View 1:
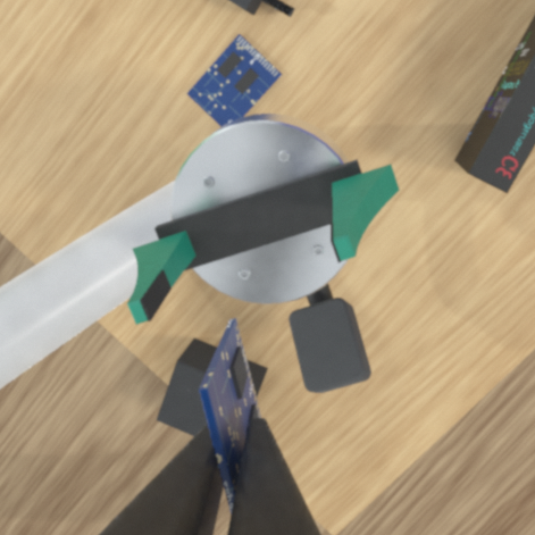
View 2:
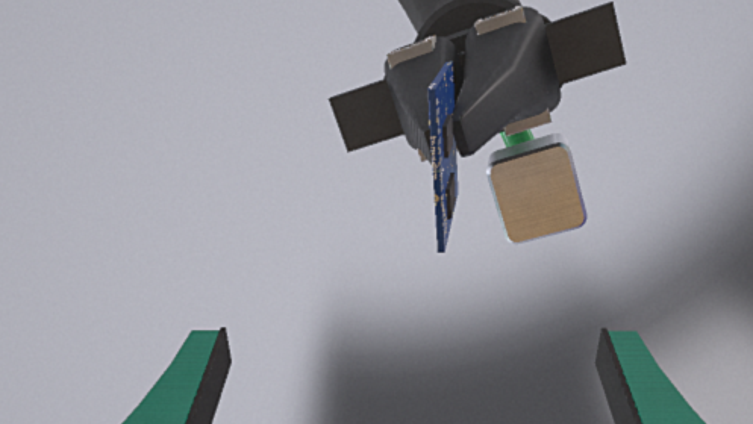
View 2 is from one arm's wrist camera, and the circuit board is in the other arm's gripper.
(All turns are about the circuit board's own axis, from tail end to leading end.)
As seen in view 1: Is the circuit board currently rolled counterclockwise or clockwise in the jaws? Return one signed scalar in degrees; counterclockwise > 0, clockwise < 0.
14
